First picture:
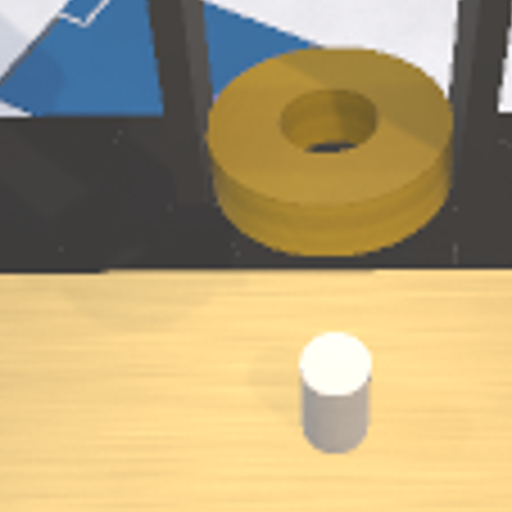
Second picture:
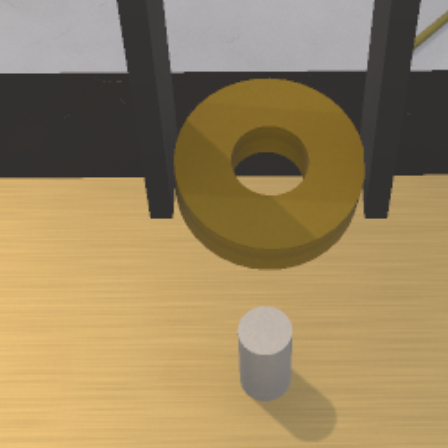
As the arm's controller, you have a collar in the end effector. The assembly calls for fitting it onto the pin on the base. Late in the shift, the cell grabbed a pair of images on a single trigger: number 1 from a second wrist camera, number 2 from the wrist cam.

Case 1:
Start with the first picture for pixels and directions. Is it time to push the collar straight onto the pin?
Not yet. Tilt the collar's top 3° right and 11° towards the camera, pivoting on its leading end. Then guide it straight on.
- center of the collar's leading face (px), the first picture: (332, 173)
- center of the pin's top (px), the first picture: (335, 363)
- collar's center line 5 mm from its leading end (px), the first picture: (330, 142)
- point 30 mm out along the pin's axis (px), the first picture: (336, 254)
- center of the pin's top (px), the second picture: (265, 330)
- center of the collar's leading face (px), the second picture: (267, 184)
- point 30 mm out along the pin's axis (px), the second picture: (264, 243)
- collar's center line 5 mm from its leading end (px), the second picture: (268, 170)
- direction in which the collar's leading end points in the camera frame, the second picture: [-0.05, 0.47, 0.88]
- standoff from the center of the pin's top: 47.4 mm
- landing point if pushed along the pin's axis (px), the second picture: (267, 332)
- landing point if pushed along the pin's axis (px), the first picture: (332, 360)
